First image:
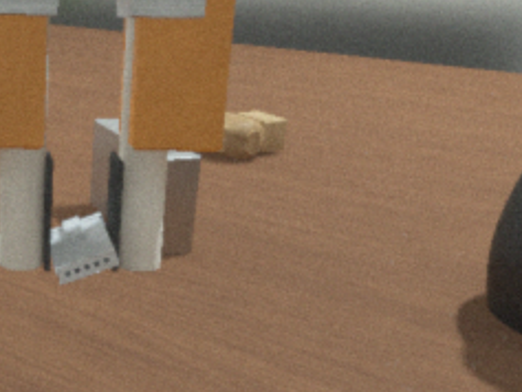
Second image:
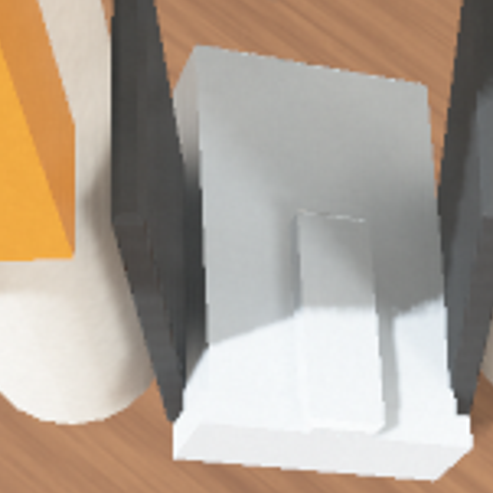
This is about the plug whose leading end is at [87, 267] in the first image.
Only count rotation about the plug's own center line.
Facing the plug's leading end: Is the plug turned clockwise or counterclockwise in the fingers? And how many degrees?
Counterclockwise, 21°
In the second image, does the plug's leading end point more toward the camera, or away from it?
Away
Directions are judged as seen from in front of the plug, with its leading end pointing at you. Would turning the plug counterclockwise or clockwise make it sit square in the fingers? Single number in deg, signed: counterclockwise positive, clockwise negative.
-21
